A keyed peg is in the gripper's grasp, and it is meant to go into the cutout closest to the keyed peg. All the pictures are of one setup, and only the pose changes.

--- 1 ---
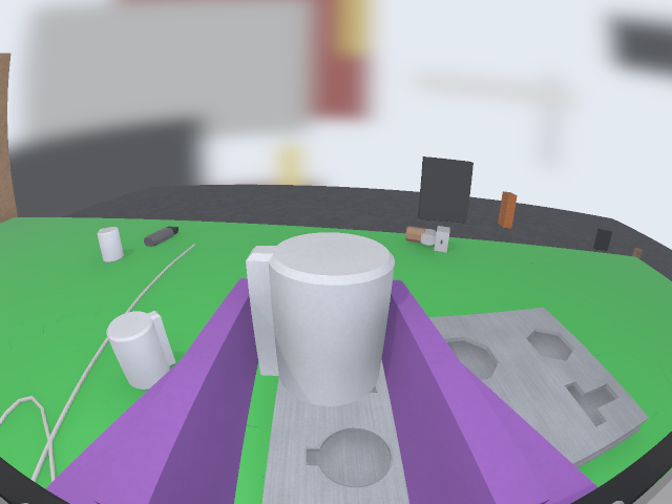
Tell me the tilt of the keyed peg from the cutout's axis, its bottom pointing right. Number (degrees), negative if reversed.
-1

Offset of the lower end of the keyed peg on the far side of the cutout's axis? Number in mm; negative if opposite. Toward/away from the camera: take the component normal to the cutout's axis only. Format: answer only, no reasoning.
-0.7

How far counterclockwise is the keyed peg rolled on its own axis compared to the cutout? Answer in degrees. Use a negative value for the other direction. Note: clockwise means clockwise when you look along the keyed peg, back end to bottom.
0

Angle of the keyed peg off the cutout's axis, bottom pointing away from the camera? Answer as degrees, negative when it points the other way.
0

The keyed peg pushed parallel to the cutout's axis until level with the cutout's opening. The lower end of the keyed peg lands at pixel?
(328, 454)

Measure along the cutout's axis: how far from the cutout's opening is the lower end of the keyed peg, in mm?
45.1 mm

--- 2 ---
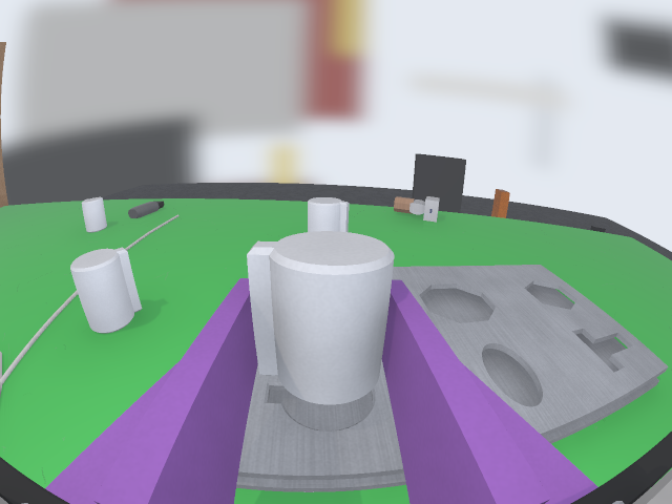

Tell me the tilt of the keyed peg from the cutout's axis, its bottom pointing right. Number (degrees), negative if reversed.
0

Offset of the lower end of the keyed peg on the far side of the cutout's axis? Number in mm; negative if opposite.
-3.0

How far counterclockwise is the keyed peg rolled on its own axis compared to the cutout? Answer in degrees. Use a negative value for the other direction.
-1

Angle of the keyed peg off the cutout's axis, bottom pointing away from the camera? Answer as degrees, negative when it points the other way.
-3

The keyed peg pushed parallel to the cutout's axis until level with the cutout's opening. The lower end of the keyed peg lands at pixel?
(327, 400)

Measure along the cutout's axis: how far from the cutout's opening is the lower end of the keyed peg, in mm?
12.1 mm

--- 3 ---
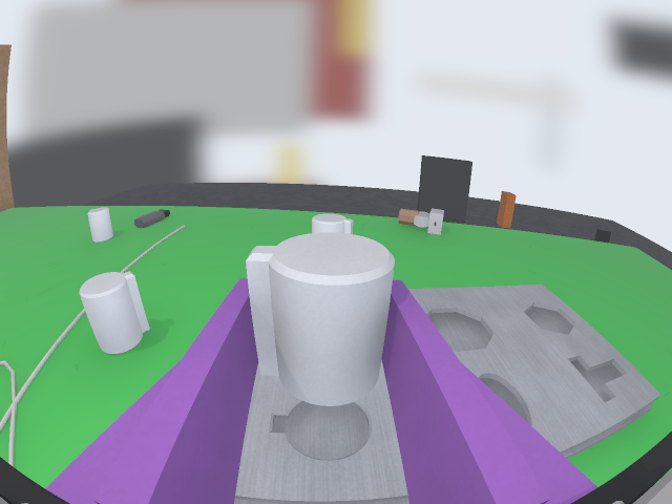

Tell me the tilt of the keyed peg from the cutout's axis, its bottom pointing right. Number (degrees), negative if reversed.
0

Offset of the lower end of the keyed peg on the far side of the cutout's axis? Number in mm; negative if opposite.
0.0

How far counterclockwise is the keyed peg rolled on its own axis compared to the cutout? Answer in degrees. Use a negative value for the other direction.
0

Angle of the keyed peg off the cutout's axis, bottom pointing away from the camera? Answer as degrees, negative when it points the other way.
0

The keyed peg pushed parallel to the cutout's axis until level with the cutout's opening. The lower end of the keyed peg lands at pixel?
(327, 423)

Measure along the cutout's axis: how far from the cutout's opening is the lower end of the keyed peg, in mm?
24.1 mm

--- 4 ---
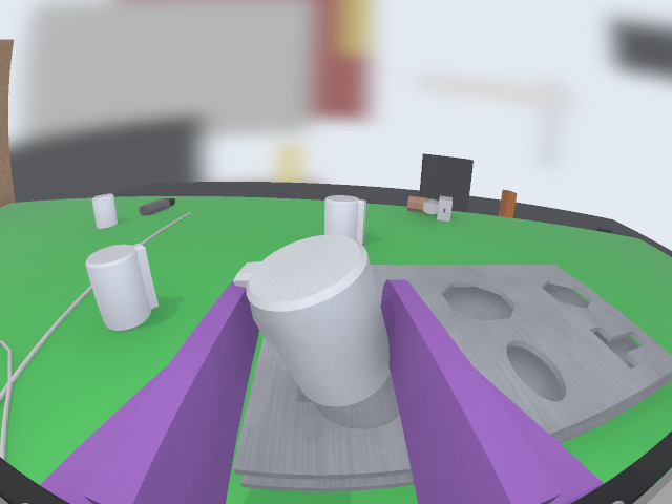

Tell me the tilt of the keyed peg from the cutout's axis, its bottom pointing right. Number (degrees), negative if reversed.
16

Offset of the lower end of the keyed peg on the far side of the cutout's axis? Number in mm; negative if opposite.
-0.6

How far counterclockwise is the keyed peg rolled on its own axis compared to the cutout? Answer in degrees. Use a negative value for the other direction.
-20

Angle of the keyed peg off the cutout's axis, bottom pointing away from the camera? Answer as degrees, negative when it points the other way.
9

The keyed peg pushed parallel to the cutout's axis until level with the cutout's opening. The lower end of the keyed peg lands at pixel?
(343, 390)

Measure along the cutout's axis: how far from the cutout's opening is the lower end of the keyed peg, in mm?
9.3 mm

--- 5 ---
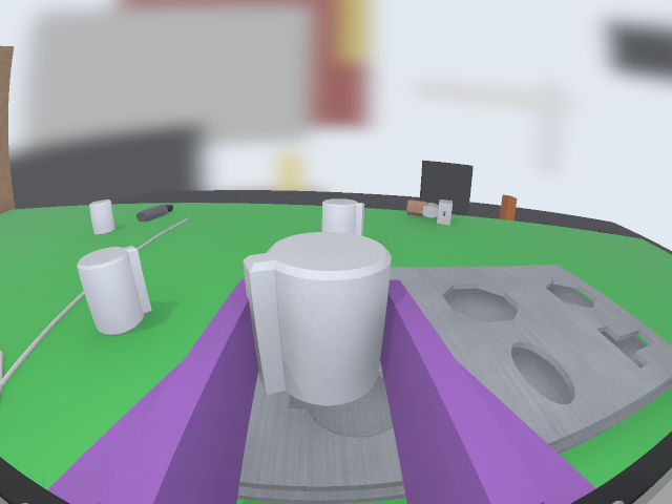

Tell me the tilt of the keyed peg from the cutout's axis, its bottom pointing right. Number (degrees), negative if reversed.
0

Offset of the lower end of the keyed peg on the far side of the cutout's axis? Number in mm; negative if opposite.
1.7

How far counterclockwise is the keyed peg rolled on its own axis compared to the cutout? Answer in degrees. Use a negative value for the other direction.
24

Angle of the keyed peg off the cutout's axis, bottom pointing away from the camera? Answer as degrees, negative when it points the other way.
0

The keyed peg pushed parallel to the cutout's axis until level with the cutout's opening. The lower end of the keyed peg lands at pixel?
(327, 390)

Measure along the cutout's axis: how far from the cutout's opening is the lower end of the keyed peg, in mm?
7.5 mm

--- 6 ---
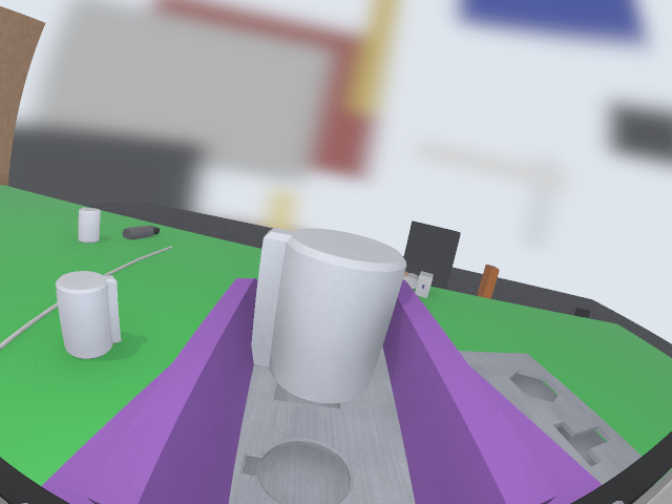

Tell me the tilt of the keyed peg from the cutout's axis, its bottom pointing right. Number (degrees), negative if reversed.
-1

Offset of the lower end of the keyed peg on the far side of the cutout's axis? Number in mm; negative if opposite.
9.3

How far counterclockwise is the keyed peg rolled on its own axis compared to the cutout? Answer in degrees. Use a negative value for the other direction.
0

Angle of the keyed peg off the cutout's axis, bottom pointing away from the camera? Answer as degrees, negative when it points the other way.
4

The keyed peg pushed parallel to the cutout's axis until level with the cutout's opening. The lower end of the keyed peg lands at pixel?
(302, 447)

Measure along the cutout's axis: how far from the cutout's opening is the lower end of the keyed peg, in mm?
30.8 mm

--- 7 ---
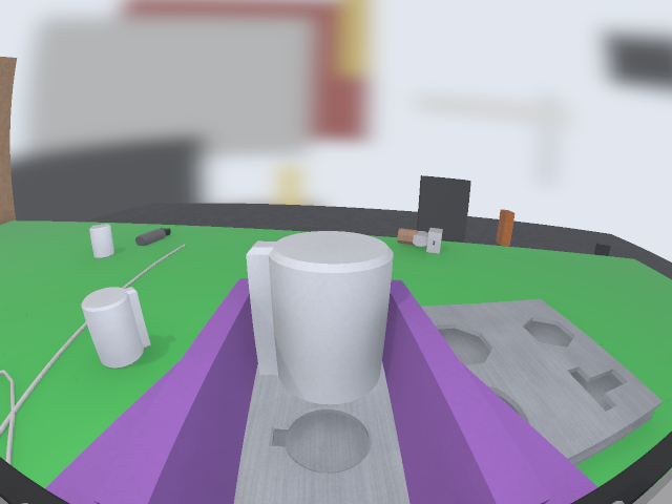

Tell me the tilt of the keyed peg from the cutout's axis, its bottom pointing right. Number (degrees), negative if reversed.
0

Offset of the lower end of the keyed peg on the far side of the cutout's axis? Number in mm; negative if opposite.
0.0

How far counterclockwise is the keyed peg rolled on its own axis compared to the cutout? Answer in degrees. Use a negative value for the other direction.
0

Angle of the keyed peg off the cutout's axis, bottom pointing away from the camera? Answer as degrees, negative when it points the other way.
0

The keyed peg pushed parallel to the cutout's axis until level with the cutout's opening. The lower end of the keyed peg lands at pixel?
(327, 437)

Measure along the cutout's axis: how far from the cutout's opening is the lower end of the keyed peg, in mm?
28.6 mm

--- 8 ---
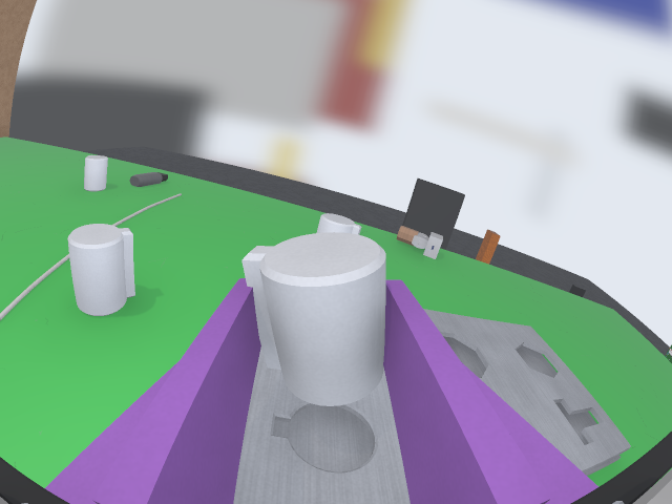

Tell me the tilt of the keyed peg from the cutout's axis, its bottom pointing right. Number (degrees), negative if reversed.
17

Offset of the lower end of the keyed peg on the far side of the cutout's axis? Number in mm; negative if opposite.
3.7

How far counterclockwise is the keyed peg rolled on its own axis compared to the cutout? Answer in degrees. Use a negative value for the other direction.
-15

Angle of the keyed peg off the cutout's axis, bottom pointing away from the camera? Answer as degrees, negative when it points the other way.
7

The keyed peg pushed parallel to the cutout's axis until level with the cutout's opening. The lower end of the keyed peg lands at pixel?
(316, 416)

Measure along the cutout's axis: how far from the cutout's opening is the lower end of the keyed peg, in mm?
20.5 mm
